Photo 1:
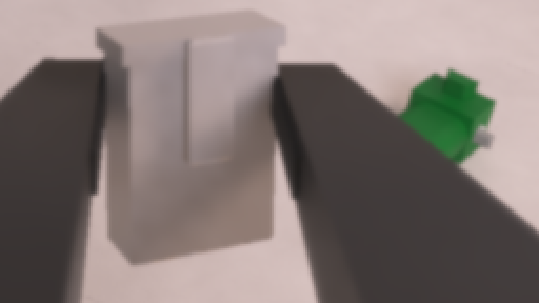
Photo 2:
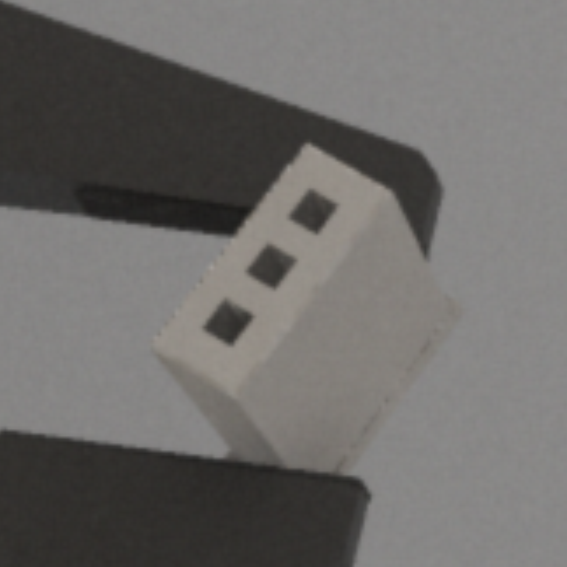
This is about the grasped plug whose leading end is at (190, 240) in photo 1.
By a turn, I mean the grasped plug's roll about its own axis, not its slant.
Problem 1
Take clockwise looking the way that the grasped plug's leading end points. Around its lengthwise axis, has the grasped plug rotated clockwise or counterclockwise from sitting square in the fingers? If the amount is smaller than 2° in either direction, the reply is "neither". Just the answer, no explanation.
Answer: Counterclockwise
